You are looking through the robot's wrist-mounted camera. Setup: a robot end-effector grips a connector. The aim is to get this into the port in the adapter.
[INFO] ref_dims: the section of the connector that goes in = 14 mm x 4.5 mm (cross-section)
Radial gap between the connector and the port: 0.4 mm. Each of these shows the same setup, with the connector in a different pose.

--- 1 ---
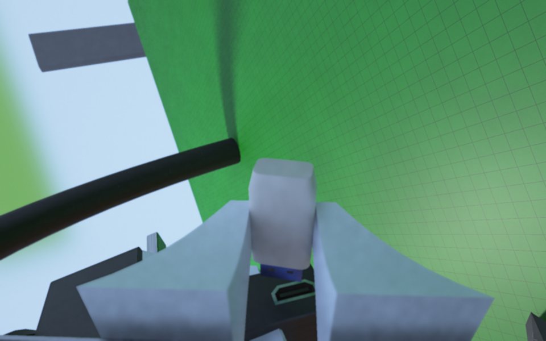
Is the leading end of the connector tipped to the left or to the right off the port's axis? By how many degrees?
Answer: Right, 1.5°

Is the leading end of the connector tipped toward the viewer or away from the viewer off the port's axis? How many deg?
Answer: Away, 1.4°

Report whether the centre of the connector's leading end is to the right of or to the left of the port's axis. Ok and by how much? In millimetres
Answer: Left, 4.9 mm

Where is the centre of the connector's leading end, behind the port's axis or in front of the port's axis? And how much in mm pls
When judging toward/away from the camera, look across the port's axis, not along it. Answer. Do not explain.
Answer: In front, 1.9 mm

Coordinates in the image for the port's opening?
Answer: [294, 290]

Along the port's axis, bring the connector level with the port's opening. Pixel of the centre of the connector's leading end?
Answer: [280, 293]

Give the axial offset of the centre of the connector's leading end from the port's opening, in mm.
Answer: 10.2 mm

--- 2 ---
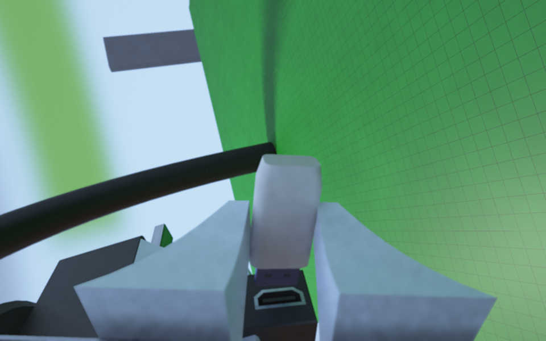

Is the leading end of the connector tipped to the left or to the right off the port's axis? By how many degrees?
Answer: Left, 4.4°

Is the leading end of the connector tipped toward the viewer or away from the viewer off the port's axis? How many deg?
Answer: Toward, 8.0°

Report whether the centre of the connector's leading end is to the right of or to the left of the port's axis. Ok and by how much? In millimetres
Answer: Left, 1.6 mm

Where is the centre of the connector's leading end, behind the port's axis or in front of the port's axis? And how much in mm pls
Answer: Behind, 0.4 mm

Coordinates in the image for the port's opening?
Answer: [279, 297]

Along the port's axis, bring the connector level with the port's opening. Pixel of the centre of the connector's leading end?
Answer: [274, 296]

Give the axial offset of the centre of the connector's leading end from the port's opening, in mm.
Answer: 7.5 mm

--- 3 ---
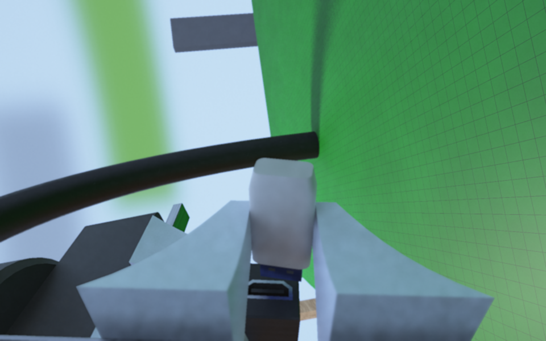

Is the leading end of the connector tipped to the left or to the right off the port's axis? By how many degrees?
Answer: Right, 1.5°

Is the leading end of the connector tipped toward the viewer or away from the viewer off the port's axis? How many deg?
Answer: 0.0°

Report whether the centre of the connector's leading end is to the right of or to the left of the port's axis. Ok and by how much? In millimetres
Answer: Right, 4.7 mm

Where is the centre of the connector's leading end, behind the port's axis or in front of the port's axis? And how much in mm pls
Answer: Behind, 3.1 mm

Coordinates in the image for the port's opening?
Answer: [267, 289]

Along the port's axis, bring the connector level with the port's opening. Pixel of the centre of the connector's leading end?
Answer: [281, 282]

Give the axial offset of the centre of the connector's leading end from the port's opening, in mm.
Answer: 4.5 mm

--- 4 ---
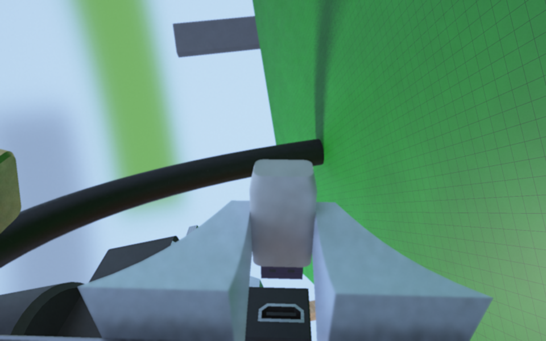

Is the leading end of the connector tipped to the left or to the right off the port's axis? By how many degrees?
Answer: 0.0°

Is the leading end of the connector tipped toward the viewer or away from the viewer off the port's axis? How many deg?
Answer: 0.0°

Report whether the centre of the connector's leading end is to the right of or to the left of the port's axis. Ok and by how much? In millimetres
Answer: 0.0 mm

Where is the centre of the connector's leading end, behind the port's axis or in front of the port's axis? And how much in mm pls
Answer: 0.0 mm

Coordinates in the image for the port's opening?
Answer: [281, 312]

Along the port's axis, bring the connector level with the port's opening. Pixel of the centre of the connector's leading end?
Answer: [281, 312]

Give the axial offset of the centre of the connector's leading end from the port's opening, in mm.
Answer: 21.7 mm

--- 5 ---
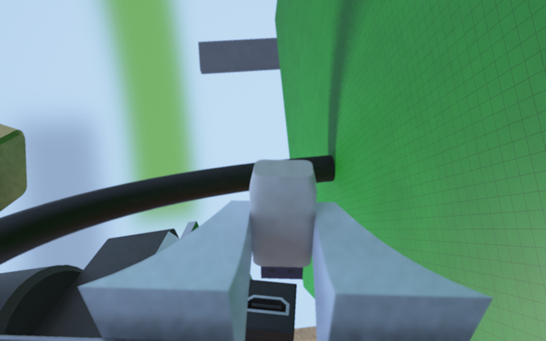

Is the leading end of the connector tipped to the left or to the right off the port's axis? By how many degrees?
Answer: Right, 1.3°

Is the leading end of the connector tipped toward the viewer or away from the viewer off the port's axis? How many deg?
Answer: Away, 3.3°

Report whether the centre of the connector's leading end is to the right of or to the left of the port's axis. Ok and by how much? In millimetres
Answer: Right, 5.1 mm

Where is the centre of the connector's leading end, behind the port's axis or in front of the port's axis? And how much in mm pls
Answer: In front, 2.0 mm

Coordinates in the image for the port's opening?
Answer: [266, 304]

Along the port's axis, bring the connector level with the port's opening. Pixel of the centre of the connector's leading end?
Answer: [280, 309]

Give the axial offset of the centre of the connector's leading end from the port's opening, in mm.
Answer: 18.3 mm

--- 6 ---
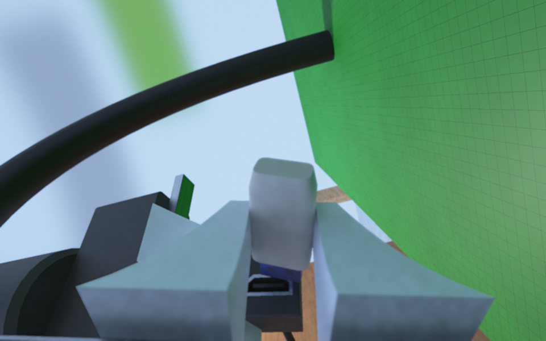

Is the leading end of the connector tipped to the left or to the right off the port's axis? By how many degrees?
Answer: Left, 10.6°

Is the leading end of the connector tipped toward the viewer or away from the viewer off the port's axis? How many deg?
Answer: Toward, 16.3°

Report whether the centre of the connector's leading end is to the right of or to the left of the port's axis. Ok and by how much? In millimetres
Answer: Right, 5.5 mm

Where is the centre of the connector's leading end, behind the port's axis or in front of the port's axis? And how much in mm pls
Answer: Behind, 0.2 mm

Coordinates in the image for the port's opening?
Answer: [268, 284]

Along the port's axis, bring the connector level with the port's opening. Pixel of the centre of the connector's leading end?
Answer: [283, 279]

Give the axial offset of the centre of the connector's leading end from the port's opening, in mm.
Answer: 4.8 mm

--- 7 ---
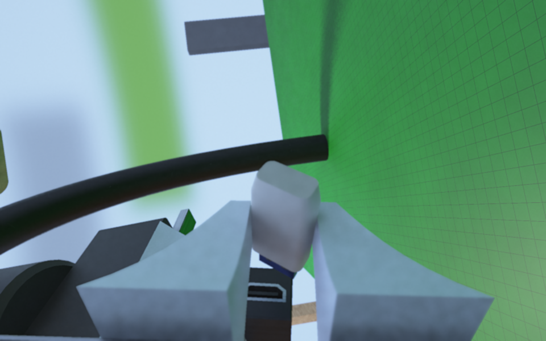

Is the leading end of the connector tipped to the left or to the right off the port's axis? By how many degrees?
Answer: Left, 2.2°

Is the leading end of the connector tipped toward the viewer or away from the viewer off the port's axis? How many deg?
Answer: Away, 10.8°

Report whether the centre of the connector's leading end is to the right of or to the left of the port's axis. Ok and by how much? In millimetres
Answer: Right, 5.9 mm

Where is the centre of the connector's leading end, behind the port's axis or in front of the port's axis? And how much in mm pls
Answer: Behind, 1.5 mm

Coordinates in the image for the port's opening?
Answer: [262, 291]

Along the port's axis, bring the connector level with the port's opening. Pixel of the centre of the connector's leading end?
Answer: [278, 288]

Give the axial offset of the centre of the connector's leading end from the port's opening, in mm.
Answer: 12.6 mm

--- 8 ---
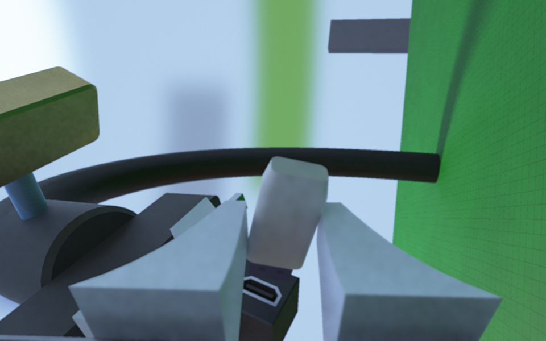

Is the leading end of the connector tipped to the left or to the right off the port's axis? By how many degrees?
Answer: Left, 12.0°

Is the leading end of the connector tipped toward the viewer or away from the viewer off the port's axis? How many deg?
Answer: Toward, 0.1°

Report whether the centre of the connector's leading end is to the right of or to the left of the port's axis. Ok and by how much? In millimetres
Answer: Right, 3.5 mm

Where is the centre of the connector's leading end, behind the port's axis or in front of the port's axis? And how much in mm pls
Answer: In front, 2.1 mm

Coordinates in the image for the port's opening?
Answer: [259, 289]

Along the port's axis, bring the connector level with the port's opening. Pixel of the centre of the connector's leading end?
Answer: [269, 293]

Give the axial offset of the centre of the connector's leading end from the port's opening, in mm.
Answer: 10.7 mm
